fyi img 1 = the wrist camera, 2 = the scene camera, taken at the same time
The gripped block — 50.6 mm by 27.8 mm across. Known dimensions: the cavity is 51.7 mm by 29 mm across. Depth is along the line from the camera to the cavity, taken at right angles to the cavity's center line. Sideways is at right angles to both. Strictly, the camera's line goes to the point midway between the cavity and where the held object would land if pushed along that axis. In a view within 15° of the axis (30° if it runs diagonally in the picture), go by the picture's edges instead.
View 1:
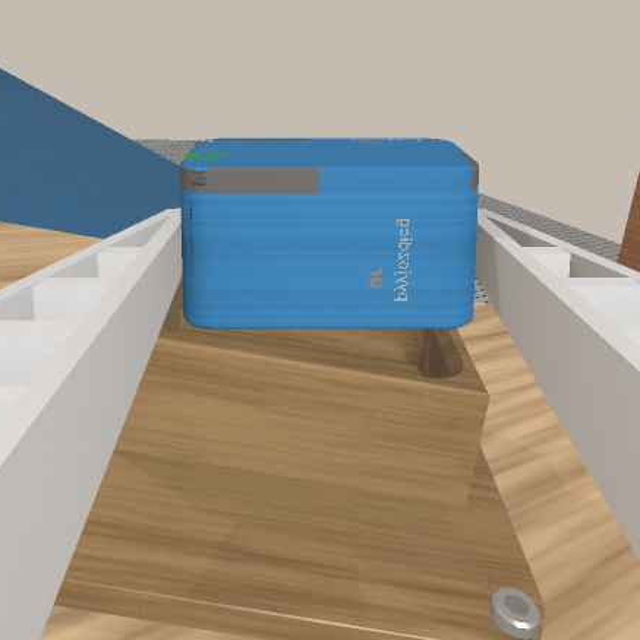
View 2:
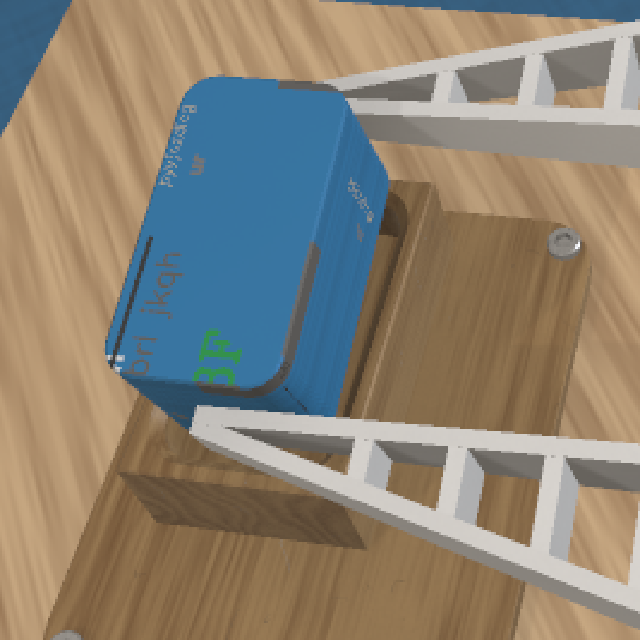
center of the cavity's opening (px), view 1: (307, 314)
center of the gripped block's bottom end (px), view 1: (326, 296)
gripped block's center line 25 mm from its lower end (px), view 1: (326, 166)
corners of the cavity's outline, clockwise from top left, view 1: (186, 264), (428, 305), (459, 376), (155, 326)
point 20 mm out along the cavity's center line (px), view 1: (326, 213)
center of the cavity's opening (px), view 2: (283, 317)
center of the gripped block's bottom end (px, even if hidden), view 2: (284, 290)
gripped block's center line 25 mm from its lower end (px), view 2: (235, 230)
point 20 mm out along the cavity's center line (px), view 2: (250, 253)
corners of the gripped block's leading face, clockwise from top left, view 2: (246, 152), (393, 163), (327, 444), (168, 427)
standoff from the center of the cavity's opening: 4.4 mm
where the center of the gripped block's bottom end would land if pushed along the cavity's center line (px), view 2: (291, 304)
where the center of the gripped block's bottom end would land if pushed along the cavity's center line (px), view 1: (322, 318)
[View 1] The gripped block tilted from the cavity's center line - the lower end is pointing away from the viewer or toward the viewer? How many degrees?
away, 1°
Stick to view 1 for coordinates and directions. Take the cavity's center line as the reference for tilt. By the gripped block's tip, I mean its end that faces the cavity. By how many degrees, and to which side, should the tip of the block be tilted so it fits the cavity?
10° to the left
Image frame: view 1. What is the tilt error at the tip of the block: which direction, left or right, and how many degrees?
Right, 10°
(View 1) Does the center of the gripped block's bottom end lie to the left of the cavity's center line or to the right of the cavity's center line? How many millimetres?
right, 2.8 mm
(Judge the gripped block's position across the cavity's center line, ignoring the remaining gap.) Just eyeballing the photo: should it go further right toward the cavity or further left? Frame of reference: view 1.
It should go further left.
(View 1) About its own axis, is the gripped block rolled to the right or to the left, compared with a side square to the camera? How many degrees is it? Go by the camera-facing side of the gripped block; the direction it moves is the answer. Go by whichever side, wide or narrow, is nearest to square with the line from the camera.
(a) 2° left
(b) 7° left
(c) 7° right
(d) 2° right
d
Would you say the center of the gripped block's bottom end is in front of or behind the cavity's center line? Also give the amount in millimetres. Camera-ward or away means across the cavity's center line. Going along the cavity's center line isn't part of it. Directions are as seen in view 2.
behind, 1.8 mm
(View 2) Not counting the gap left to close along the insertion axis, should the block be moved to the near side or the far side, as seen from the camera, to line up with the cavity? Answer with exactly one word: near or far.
near
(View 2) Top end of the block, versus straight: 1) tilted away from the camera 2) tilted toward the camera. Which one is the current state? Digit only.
2
